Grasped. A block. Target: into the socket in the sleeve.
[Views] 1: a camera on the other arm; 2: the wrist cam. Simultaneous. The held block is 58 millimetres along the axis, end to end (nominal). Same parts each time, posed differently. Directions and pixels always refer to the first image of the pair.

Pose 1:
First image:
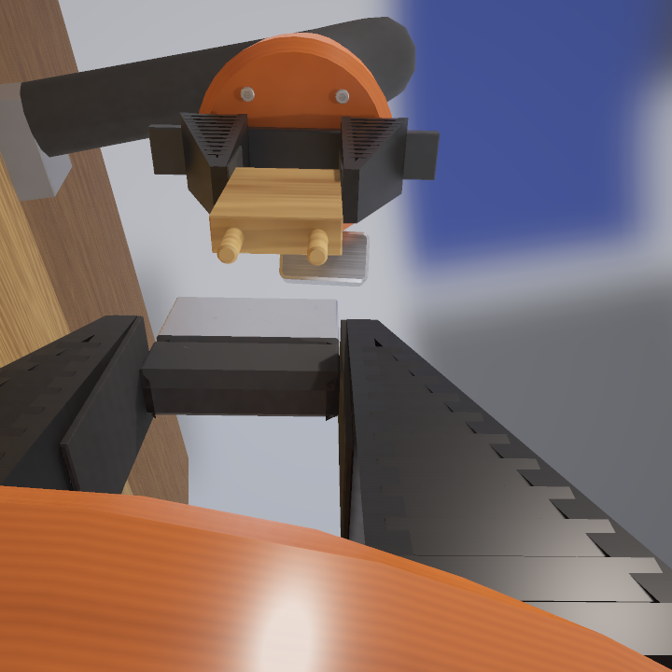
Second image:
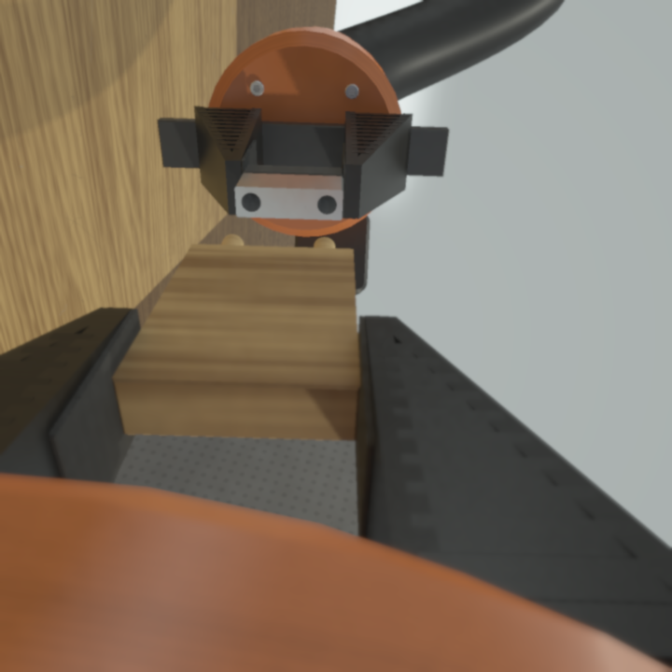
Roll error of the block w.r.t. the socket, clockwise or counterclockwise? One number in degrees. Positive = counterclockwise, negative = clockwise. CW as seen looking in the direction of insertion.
0
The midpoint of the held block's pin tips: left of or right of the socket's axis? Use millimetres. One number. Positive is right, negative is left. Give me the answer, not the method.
0.0
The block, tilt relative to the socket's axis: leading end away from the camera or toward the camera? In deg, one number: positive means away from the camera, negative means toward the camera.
0
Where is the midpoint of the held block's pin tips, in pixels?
[272, 256]

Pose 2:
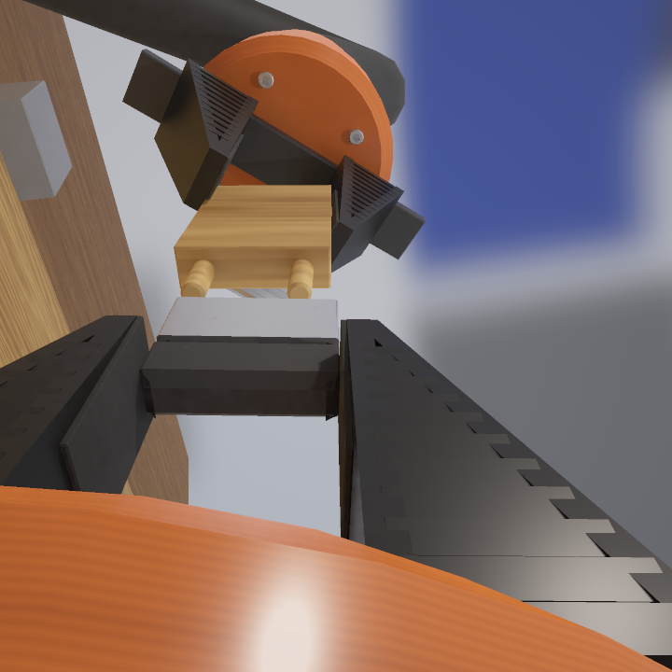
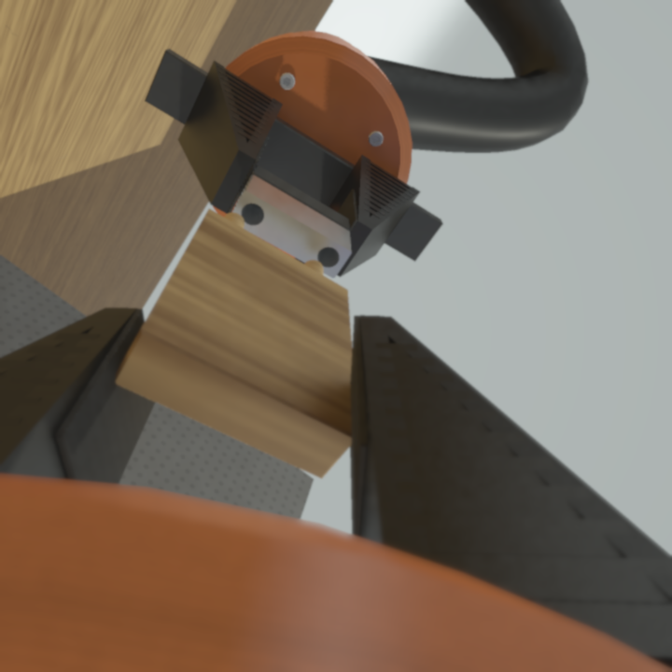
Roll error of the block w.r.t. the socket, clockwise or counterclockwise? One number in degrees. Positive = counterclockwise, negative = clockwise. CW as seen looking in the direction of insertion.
-2
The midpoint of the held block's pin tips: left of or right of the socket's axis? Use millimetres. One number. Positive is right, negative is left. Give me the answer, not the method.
-3.2
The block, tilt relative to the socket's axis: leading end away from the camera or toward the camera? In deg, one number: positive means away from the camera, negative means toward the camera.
0
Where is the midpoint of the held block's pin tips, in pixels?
[245, 294]

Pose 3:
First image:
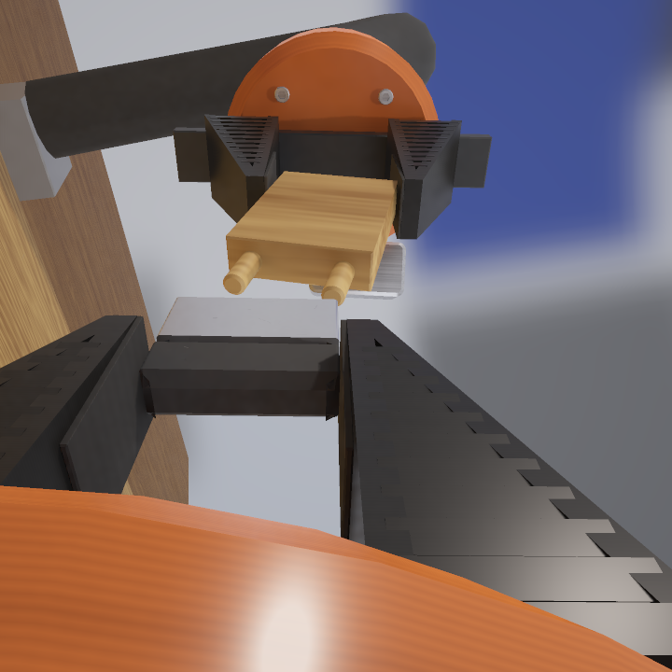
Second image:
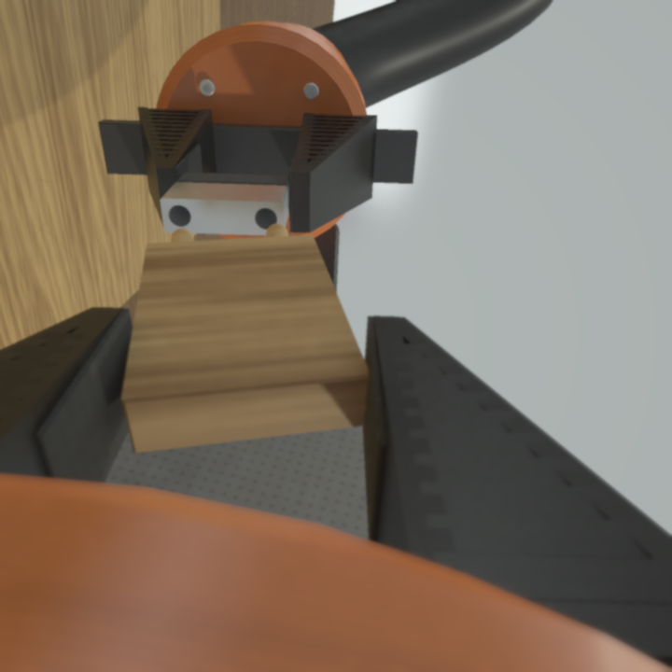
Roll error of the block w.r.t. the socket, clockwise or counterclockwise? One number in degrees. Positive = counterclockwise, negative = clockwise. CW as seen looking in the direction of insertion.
0
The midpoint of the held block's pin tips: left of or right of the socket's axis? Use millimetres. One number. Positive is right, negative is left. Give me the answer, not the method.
+3.4
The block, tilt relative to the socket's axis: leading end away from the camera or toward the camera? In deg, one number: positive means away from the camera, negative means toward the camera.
+6
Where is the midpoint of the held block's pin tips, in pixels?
[281, 291]
